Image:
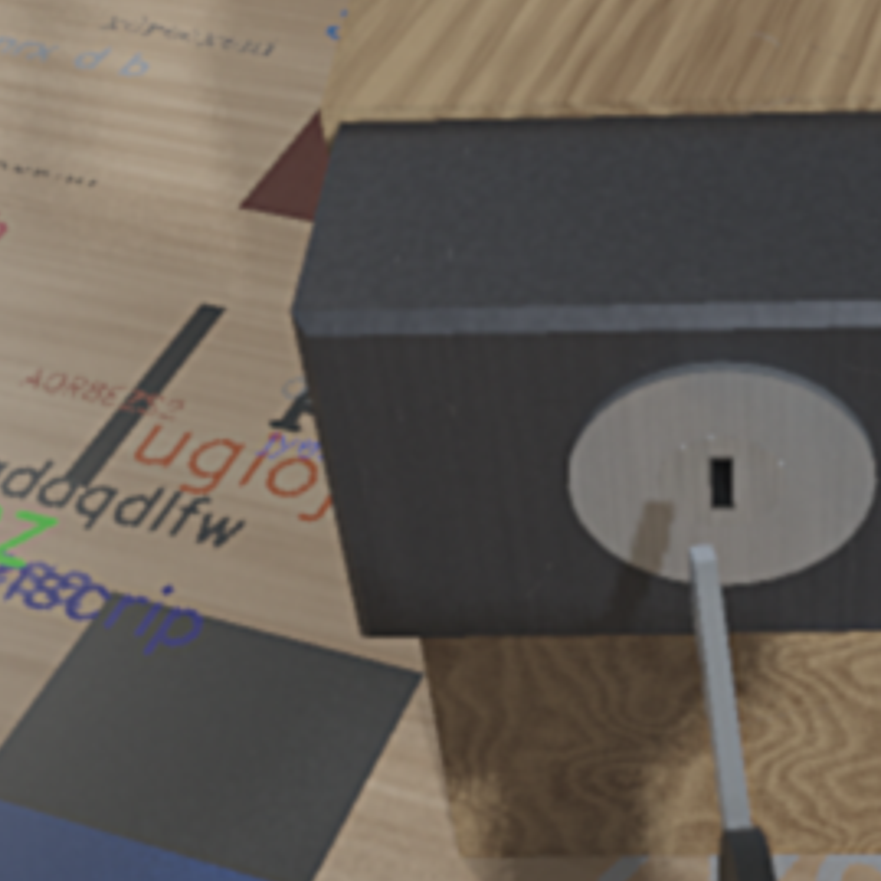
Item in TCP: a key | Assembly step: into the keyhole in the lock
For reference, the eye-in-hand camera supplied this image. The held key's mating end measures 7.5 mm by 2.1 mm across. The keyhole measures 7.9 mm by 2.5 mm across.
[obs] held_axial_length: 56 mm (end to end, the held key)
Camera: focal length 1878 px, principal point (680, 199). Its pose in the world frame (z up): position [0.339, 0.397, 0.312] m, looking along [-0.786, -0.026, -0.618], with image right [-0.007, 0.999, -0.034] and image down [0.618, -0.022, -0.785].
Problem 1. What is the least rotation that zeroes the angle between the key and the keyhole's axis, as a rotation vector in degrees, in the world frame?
[0, -14, -6]
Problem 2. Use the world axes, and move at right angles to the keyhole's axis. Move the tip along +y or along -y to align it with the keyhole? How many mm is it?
+y, 2.1 mm
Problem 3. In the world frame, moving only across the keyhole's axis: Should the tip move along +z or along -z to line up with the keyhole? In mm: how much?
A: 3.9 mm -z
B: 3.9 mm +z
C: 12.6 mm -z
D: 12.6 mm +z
A
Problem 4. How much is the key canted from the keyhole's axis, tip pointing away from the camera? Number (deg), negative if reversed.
-14
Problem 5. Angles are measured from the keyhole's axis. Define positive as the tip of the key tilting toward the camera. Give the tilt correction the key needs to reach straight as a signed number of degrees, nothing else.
-14
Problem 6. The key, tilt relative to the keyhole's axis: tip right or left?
Left
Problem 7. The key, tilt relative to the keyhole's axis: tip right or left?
Left
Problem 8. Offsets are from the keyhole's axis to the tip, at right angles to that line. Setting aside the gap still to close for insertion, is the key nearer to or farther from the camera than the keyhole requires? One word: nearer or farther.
nearer
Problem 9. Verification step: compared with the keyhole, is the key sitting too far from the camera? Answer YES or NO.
NO
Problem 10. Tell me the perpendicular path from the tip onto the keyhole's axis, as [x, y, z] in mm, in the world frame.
[0.0, 2.1, -3.9]
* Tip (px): (700, 551)
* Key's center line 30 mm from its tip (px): (739, 860)
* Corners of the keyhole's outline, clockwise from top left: (708, 456), (733, 456), (734, 509), (710, 509)
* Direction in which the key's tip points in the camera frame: [-0.11, -0.78, 0.61]
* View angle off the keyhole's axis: 47°
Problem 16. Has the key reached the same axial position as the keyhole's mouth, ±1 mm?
No
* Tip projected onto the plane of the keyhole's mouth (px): (700, 457)
